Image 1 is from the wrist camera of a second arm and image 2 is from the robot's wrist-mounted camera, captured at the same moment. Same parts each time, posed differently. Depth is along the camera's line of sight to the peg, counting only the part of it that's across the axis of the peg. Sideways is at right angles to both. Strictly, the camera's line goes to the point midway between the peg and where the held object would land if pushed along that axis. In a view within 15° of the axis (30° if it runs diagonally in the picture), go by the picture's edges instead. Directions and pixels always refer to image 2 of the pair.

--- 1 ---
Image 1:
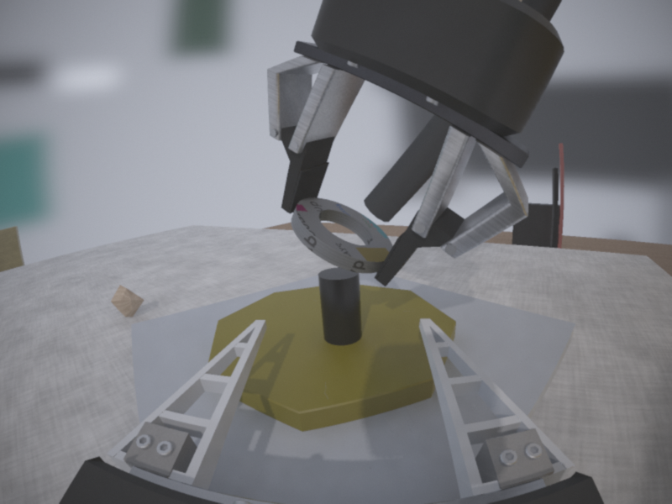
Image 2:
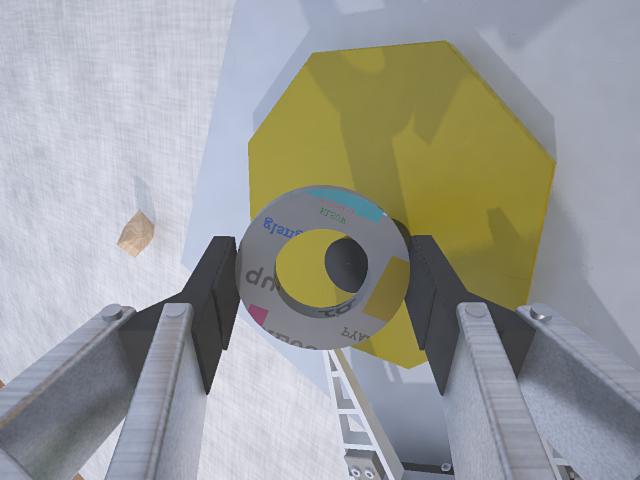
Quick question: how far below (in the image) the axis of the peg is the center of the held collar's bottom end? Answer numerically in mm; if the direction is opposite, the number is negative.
-4.8
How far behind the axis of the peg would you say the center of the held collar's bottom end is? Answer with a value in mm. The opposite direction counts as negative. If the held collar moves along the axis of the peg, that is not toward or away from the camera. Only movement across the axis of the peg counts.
-2.9
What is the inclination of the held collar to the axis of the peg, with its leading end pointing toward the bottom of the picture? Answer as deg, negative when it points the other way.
-21

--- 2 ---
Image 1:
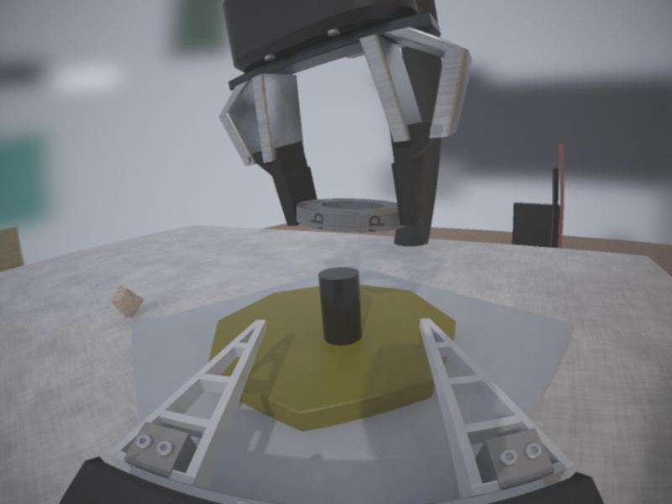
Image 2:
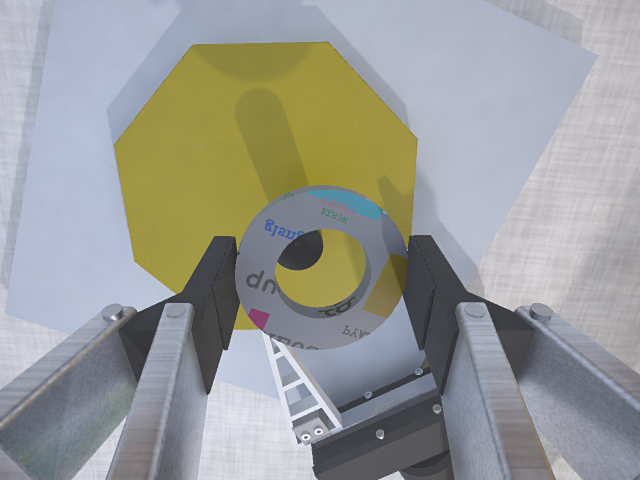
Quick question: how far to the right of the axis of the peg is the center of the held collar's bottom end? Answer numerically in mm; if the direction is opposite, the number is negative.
8.8
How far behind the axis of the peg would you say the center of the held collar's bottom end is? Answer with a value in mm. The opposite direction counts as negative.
-2.9
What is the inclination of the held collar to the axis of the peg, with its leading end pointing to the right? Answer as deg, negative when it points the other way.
-6
